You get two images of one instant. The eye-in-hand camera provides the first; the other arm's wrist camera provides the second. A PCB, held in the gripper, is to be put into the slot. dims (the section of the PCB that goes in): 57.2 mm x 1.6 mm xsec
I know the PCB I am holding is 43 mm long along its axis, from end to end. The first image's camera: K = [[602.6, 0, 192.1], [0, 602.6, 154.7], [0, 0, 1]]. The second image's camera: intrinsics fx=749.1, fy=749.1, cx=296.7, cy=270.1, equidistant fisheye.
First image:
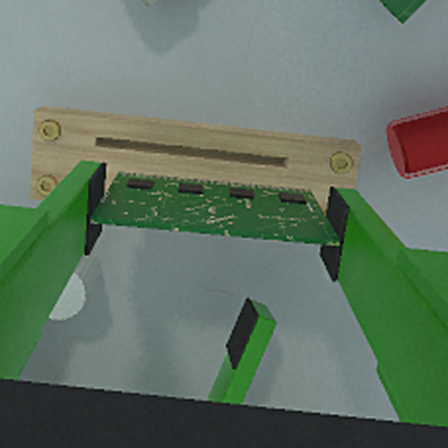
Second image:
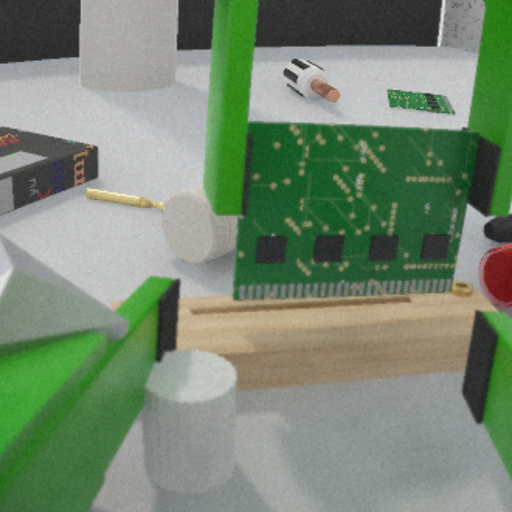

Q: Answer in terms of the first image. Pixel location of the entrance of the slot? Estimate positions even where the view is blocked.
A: (190, 152)

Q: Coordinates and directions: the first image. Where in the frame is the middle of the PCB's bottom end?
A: (214, 183)

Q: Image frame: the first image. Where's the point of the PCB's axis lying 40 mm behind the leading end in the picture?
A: (214, 227)

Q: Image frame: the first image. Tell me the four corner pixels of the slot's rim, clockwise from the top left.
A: (96, 137), (286, 158), (285, 168), (95, 146)

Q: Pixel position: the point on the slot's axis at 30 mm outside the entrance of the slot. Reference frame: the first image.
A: (183, 177)

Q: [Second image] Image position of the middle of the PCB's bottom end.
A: (346, 295)

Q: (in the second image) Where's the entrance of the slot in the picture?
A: (305, 305)

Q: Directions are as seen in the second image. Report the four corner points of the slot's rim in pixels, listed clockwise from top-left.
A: (190, 308), (409, 296), (413, 301), (192, 314)

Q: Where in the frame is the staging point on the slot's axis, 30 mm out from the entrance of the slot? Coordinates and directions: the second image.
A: (315, 193)

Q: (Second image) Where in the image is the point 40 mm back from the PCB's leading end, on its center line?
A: (367, 137)

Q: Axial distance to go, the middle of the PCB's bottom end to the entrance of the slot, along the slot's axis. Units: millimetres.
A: 5.8 mm

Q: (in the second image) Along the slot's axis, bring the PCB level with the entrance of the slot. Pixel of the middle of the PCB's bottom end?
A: (344, 316)

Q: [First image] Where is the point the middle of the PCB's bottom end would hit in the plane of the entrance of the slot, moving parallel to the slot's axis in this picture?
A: (214, 178)

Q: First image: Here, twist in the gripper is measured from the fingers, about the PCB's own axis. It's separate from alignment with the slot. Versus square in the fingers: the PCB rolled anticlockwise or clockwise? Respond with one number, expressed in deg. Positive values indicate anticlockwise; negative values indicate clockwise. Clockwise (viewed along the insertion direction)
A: +0.7

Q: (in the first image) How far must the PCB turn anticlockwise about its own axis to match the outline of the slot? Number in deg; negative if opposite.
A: -0.8

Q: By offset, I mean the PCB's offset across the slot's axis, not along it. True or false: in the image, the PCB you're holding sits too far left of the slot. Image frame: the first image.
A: False

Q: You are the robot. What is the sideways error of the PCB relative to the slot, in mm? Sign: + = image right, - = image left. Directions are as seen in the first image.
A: +7.3 mm

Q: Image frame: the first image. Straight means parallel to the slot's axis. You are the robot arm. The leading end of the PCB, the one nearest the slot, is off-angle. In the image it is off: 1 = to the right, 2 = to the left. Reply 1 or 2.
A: 2

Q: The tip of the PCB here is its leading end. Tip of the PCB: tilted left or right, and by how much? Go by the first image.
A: Left by 1.5°

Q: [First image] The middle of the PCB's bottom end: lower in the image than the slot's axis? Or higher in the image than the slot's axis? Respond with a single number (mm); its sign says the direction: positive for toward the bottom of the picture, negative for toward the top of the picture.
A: +7.9

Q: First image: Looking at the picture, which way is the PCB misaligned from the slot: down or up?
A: Down

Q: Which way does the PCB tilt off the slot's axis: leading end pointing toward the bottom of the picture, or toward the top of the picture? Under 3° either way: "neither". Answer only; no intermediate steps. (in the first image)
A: neither

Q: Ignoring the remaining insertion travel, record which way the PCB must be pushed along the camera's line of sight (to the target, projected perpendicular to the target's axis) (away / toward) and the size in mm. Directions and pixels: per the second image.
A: Away, 4.1 mm

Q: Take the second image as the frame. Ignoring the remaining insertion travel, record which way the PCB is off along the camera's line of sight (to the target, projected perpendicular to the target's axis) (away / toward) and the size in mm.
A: Toward, 4.1 mm
